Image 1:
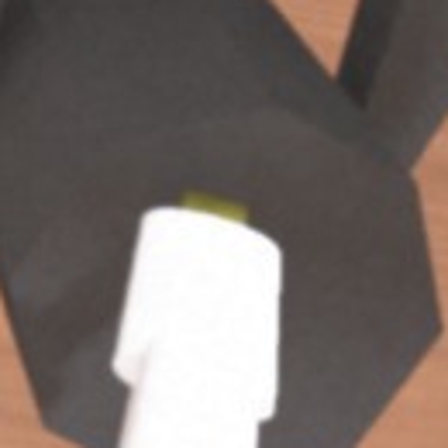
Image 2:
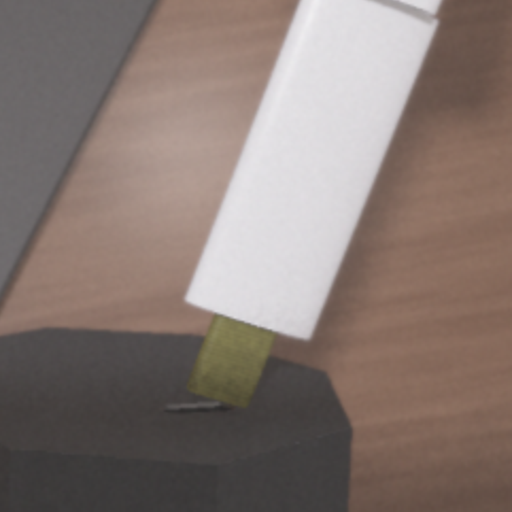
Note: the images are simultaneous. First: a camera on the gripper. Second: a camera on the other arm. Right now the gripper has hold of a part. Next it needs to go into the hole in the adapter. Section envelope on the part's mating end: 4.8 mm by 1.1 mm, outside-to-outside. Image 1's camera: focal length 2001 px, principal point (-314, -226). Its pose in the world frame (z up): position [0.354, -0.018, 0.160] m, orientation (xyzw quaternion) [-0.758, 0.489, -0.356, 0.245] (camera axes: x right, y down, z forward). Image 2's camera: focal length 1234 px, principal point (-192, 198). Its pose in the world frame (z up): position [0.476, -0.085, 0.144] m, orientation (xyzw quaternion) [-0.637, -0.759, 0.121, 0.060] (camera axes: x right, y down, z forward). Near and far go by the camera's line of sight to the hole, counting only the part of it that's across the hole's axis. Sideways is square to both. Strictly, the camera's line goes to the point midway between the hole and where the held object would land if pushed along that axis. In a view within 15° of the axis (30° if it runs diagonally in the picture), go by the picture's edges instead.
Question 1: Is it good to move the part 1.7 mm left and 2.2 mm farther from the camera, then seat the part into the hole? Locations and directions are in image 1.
Not yet. Swing the part's rear end 13° right and 14° farther from the camera, pivoting on its tip. Then make that move, and guide it straight in.
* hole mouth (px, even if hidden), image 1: (200, 228)
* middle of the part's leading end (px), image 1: (213, 205)
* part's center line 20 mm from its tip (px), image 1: (200, 321)
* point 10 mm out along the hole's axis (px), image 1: (238, 297)
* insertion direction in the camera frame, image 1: [-0.02, -0.28, 0.96]
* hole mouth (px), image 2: (197, 407)
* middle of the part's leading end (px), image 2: (216, 398)
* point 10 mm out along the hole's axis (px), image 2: (202, 274)
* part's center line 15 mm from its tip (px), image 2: (295, 199)
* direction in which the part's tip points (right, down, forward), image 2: [-0.31, 0.94, 0.15]
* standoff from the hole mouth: 1.6 mm
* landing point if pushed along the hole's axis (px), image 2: (215, 420)
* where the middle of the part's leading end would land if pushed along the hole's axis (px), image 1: (207, 194)

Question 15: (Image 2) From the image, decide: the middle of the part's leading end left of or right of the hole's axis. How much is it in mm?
1.2 mm right

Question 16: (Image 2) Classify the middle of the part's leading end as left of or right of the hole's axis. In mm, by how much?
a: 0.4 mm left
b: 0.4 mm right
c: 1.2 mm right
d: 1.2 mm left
c
